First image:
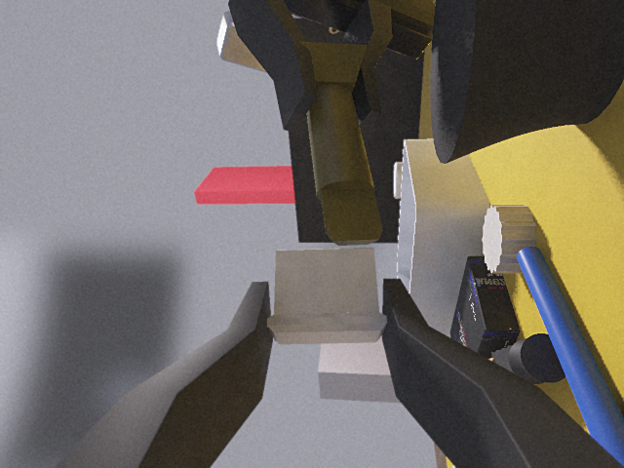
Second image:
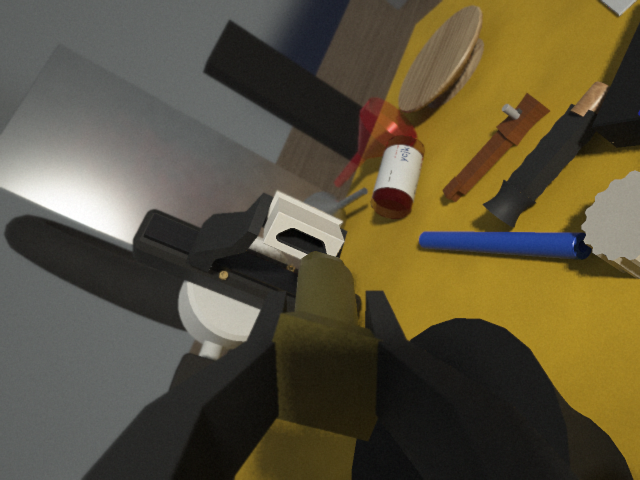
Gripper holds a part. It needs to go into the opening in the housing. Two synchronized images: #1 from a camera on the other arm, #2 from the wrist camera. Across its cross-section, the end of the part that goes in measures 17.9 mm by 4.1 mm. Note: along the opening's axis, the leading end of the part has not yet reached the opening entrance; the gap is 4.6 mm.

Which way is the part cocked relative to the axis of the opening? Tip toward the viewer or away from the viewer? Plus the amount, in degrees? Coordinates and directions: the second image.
Away, 3.7°

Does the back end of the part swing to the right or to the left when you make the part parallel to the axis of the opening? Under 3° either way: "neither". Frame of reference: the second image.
Right

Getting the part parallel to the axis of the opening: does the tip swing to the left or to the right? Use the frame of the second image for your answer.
Left

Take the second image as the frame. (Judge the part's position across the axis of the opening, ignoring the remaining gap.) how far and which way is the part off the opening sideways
7.1 mm right

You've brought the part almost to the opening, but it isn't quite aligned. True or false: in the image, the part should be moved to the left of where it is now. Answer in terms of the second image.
True

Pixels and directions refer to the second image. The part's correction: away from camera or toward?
Toward the camera.

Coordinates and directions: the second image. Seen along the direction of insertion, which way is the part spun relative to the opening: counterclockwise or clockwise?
It's spun counterclockwise.

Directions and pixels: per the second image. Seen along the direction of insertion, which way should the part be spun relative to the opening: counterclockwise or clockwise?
It should be spun clockwise.

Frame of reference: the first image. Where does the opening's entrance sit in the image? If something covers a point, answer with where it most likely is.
(324, 258)

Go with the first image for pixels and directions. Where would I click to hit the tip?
(354, 242)

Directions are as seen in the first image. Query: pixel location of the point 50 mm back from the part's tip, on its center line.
(332, 118)

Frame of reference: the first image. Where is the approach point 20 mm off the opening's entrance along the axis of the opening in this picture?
(323, 201)

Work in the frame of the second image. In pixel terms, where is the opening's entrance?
(304, 242)

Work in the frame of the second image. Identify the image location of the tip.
(325, 258)

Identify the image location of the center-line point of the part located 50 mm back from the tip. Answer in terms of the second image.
(326, 326)

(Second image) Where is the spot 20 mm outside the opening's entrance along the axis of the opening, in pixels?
(306, 264)

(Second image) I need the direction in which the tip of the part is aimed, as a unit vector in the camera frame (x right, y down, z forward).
[0.01, -0.33, 0.95]

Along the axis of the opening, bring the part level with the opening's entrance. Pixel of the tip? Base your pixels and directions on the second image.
(324, 253)

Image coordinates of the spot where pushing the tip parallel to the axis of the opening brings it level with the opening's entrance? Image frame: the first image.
(355, 256)

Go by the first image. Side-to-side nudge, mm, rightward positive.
-9.2 mm

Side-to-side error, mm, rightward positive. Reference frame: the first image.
9.2 mm
